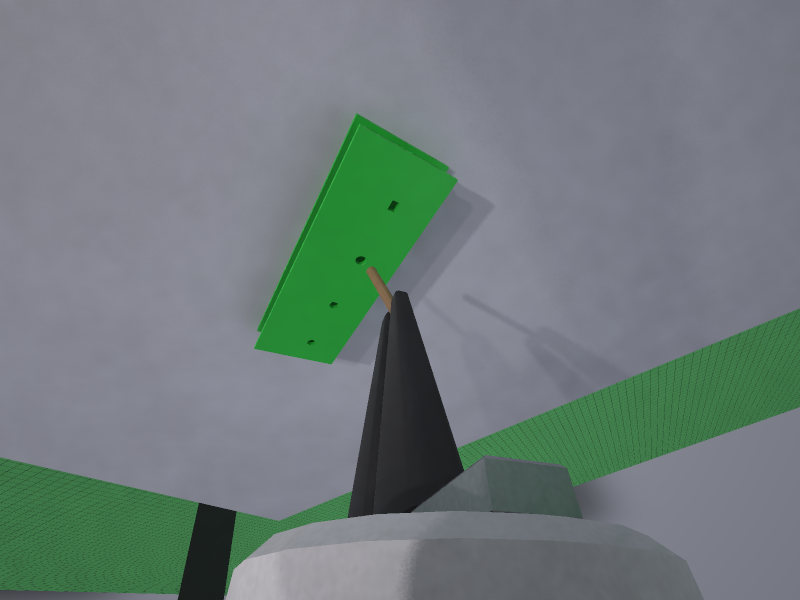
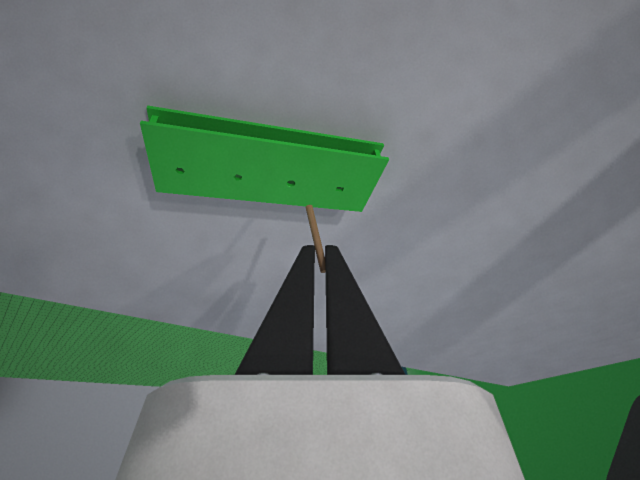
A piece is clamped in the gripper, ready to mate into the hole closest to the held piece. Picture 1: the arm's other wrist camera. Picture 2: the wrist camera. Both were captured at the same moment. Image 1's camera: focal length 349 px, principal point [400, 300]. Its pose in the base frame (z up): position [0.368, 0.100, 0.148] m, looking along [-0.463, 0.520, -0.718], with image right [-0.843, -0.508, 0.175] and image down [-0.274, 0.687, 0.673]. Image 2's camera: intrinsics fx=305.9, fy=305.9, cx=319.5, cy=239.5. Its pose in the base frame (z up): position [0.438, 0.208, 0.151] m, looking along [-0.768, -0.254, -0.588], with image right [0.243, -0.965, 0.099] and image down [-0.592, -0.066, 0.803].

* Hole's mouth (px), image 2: [291, 183]
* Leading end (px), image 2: [308, 206]
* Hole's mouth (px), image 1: [360, 260]
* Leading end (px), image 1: [370, 270]
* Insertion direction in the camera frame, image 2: [-0.10, -0.80, 0.59]
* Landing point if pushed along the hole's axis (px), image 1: [366, 244]
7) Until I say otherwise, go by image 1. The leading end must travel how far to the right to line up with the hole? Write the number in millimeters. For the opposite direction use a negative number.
-3.6
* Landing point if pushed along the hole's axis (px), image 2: [306, 183]
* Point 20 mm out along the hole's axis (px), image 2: [292, 208]
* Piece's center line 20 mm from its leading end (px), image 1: [388, 299]
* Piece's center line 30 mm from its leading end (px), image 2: [320, 254]
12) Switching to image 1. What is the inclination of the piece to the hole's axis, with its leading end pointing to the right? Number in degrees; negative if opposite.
-12
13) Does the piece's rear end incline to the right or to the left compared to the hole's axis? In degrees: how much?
Right, 12 deg
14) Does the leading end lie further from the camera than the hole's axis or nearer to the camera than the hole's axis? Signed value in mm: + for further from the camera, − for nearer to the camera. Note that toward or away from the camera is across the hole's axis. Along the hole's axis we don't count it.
-8.4
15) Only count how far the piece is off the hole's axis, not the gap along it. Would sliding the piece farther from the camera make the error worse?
No
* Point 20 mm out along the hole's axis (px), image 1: [365, 288]
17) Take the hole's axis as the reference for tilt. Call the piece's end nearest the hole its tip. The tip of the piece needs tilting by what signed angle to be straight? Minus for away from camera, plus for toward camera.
+3°
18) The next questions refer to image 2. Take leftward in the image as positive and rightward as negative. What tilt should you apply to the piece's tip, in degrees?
-7°
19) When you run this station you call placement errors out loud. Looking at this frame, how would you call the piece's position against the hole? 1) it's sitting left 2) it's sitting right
2
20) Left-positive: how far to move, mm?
9.2 mm
